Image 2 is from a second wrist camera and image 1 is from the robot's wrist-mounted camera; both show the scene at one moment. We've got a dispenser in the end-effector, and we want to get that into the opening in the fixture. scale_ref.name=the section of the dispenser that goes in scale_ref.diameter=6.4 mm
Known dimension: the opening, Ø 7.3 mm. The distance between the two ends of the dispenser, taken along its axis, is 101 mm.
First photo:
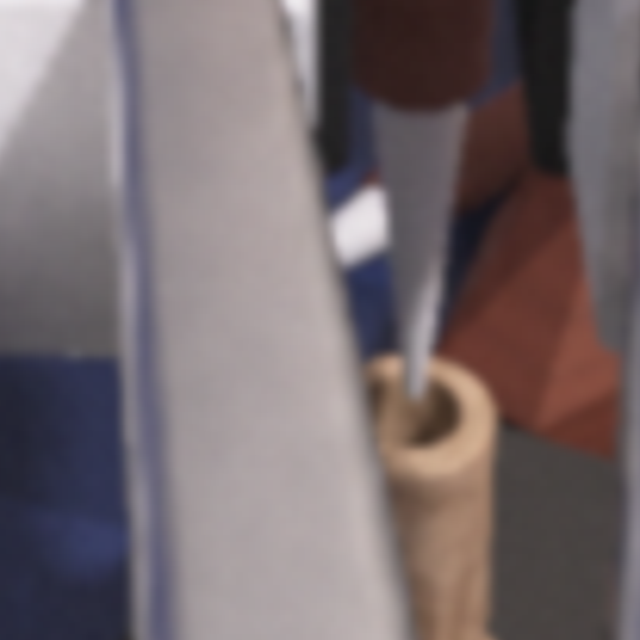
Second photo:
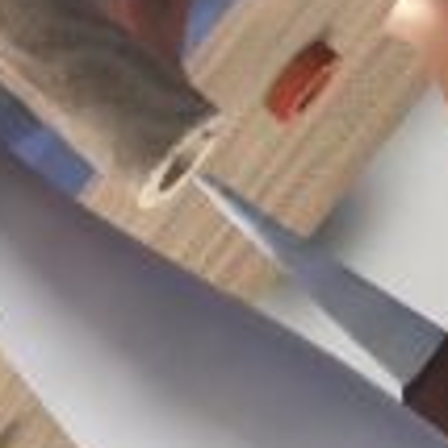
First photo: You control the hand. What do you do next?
It's lined up and straight, so push it straight in.
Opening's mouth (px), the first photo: [410, 410]
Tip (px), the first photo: [413, 391]
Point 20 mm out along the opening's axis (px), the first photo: [414, 179]
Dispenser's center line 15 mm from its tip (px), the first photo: [417, 219]
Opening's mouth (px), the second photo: [184, 161]
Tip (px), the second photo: [196, 173]
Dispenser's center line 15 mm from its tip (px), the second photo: [325, 280]
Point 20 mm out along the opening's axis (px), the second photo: [357, 304]
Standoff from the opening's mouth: 1.5 mm
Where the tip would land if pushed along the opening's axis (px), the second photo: [184, 163]
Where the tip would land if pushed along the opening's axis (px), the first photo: [413, 407]
